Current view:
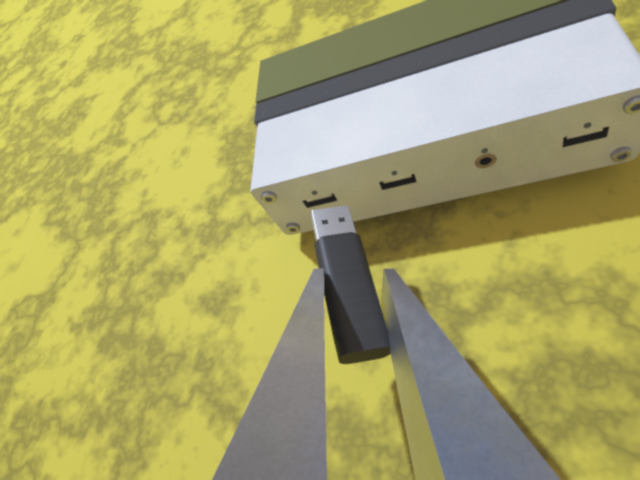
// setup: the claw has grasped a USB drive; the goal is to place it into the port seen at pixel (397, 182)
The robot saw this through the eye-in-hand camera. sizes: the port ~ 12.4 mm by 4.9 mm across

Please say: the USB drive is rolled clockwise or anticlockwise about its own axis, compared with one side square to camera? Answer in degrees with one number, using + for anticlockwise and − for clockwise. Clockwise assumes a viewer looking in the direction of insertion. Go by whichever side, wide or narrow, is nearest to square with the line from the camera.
-10
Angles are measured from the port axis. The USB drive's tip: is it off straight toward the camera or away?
Away, by 3°.
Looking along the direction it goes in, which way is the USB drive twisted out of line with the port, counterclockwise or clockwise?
It's twisted 21° clockwise out of line.
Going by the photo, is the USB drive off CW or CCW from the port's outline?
It's off 21° CW.
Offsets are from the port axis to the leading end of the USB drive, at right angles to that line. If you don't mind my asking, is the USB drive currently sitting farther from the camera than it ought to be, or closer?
closer
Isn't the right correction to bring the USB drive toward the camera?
No
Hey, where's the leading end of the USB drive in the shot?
(329, 211)
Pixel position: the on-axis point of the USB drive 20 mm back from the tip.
(342, 262)
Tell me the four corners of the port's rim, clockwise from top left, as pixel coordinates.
(378, 182), (414, 173), (417, 182), (382, 190)
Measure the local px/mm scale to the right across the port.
3.0
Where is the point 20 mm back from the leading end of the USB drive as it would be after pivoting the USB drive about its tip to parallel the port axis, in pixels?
(330, 266)
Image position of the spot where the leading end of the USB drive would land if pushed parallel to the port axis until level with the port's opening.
(329, 177)
